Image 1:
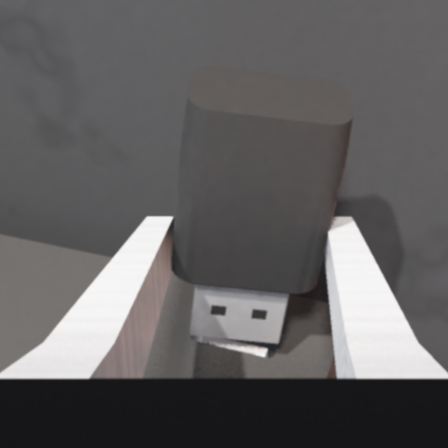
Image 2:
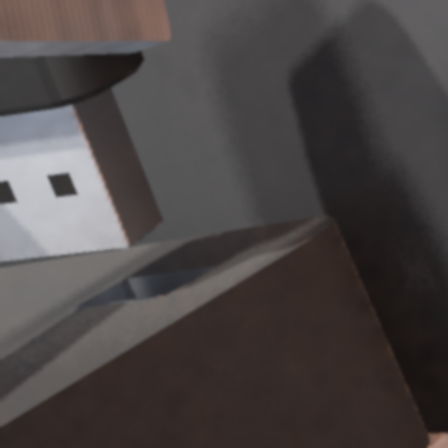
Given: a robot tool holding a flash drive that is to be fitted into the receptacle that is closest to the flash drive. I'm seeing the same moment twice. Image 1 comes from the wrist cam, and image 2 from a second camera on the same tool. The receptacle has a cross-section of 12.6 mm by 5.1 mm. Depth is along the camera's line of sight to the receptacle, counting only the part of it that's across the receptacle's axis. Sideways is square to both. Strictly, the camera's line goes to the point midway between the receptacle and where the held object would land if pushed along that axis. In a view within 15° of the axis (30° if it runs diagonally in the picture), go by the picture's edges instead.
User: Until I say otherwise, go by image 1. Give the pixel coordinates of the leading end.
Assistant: (235, 327)
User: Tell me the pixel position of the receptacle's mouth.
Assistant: (236, 336)
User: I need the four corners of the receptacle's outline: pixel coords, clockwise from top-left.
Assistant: (201, 315), (283, 333), (272, 358), (188, 339)
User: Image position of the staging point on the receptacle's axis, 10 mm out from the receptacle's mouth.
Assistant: (233, 284)
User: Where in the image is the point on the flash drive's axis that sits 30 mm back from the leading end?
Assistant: (262, 153)
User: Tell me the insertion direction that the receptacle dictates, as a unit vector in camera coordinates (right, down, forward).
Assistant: [0.00, 0.78, 0.63]
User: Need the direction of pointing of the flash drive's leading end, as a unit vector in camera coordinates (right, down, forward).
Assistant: [-0.14, 0.72, 0.68]
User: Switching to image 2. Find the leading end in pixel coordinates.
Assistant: (80, 243)
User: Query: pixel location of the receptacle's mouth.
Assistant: (143, 287)
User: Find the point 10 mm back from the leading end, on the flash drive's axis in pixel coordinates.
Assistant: (30, 122)
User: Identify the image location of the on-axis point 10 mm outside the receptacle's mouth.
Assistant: (88, 173)
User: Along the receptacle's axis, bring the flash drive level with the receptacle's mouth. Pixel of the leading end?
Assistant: (113, 309)
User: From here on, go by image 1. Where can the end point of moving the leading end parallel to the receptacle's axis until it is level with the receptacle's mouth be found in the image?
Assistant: (236, 356)
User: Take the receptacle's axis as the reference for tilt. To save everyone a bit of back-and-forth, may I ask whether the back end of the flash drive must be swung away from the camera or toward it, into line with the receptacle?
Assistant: Away
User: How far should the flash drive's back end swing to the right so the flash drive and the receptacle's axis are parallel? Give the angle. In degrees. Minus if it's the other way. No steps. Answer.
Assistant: -8
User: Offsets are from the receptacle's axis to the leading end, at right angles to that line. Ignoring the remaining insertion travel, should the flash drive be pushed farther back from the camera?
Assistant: Yes.
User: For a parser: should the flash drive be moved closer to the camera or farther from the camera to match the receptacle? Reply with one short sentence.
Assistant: It should be moved farther from the camera.
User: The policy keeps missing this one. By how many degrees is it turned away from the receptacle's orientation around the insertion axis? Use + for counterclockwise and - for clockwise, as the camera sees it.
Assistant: 17°
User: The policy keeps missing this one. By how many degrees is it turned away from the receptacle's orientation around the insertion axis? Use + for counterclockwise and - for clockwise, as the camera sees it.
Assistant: 17°
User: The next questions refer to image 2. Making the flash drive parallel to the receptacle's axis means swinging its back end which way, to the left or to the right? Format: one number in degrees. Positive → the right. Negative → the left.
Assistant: -3
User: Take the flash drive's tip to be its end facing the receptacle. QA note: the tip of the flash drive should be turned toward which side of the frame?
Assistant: Right
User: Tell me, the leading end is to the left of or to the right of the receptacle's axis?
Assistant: Left
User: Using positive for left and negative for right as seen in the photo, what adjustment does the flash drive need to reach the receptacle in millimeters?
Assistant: -2.5 mm
